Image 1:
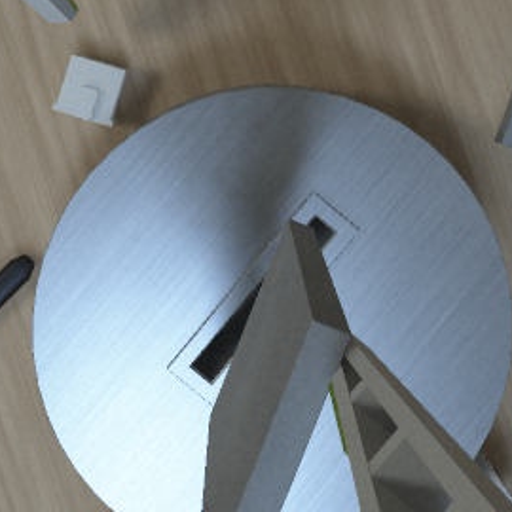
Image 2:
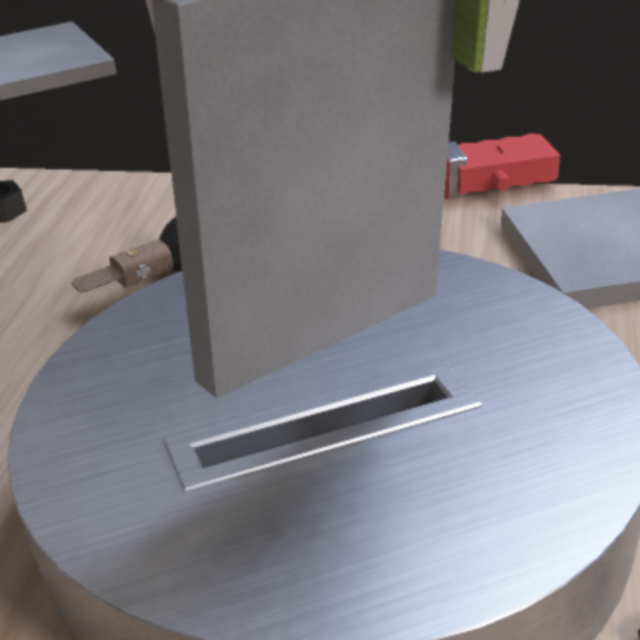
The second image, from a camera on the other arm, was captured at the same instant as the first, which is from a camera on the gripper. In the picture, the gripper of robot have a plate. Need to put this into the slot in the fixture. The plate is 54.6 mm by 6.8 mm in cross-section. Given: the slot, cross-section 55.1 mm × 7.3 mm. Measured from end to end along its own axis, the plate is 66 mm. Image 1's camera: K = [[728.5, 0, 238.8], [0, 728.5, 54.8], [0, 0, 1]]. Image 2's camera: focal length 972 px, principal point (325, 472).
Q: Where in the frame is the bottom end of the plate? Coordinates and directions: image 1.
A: (261, 322)
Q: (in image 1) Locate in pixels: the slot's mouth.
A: (263, 299)
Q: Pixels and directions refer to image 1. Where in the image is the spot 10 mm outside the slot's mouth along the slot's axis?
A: (266, 311)
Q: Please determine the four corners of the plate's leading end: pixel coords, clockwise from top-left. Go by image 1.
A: (288, 217), (313, 227), (234, 425), (209, 415)
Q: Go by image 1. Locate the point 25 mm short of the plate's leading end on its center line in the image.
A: (264, 367)
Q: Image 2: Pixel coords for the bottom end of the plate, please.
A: (322, 336)
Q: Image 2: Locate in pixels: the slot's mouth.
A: (323, 420)
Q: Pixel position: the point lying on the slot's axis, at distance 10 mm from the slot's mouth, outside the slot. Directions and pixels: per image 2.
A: (320, 381)
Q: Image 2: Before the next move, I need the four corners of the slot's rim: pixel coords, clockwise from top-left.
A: (192, 445), (434, 377), (448, 395), (202, 466)
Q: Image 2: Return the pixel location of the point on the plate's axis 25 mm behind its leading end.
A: (321, 217)
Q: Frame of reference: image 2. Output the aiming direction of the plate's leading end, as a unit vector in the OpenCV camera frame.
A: [0.00, 0.75, 0.66]
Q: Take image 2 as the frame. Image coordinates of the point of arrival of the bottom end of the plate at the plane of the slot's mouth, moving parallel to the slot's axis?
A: (328, 427)
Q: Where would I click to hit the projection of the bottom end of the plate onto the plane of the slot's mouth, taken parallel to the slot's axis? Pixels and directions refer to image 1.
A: (256, 293)
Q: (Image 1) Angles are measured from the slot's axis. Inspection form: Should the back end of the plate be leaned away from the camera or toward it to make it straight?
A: The back end should be leaned 1.7° toward the camera.
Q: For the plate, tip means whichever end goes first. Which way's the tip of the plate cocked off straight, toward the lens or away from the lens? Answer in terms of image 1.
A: Toward
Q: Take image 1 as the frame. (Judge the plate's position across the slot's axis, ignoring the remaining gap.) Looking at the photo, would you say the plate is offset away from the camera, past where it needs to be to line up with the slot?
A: No
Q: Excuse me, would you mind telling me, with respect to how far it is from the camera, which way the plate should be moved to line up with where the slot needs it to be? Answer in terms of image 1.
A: Farther from the camera
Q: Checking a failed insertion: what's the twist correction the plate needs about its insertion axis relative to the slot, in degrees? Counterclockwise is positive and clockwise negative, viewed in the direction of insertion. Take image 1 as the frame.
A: -18.6°
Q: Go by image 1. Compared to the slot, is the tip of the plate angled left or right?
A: Right.
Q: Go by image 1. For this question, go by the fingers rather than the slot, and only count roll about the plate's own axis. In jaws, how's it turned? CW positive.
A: -18.6°
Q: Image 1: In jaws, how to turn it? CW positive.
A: +18.6°
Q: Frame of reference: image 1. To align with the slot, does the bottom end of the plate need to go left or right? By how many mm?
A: 2 mm right
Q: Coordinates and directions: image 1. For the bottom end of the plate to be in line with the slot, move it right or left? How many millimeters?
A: 2 mm right
